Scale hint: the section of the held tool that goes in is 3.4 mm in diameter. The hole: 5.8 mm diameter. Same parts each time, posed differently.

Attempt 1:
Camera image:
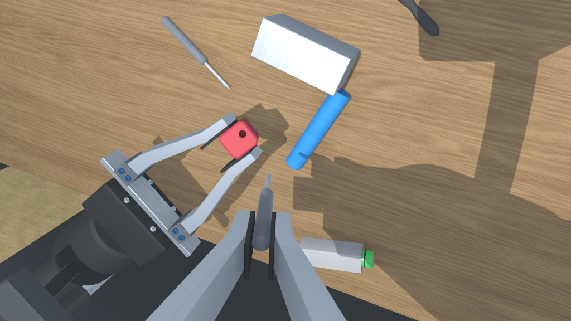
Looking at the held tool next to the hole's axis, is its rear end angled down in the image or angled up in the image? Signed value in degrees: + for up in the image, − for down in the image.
-9
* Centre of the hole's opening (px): (242, 133)

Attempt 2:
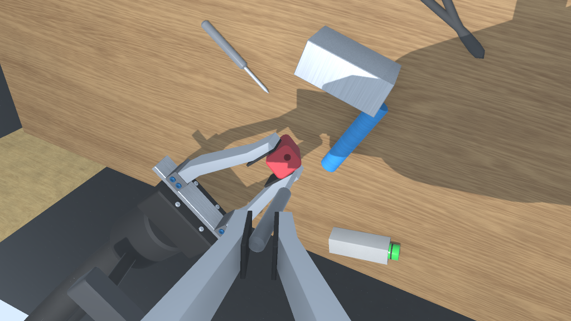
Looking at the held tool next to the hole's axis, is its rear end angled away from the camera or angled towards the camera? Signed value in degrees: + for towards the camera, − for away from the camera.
-1
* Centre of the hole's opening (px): (287, 157)

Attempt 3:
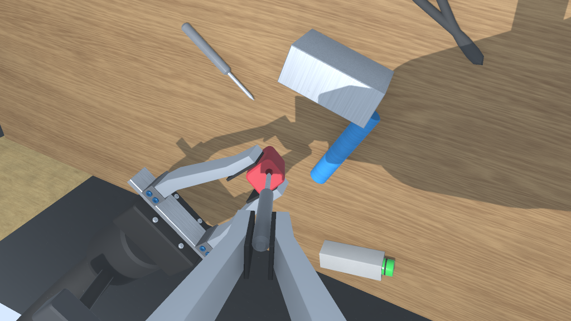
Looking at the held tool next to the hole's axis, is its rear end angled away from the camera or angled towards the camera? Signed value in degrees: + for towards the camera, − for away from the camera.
0
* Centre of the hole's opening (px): (269, 172)

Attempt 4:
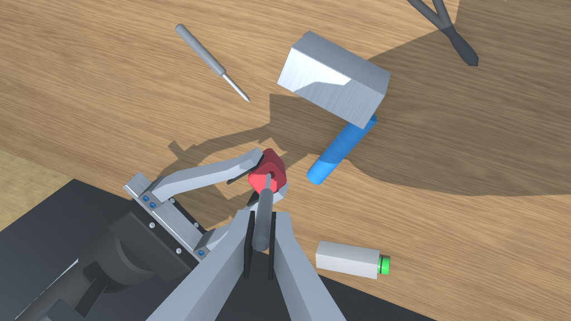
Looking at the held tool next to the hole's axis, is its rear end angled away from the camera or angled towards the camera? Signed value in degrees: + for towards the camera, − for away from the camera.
0
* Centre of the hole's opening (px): (271, 174)
